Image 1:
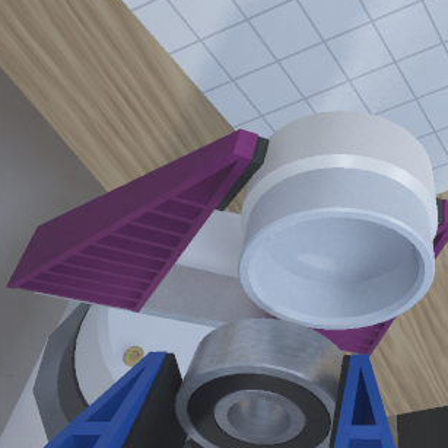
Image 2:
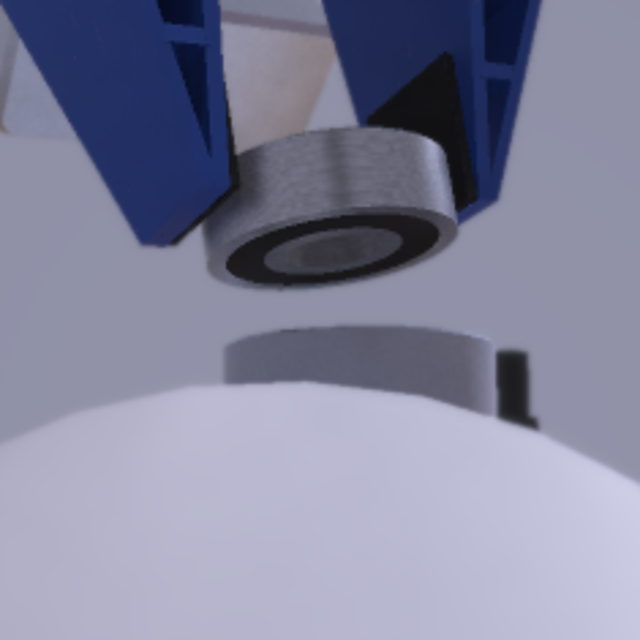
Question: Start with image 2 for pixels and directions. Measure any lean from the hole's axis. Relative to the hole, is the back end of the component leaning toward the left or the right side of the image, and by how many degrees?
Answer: Toward the left side, 8 degrees
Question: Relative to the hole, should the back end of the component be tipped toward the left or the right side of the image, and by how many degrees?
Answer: Toward the right side, 8 degrees
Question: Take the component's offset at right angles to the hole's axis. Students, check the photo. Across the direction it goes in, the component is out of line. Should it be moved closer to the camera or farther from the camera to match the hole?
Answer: Farther
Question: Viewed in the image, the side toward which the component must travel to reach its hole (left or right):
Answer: Right
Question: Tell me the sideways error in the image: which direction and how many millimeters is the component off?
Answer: Left, 2.8 mm
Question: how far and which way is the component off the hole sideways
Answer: 2.8 mm left
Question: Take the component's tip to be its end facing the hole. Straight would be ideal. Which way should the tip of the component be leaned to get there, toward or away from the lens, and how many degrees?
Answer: Away from the lens, 4°
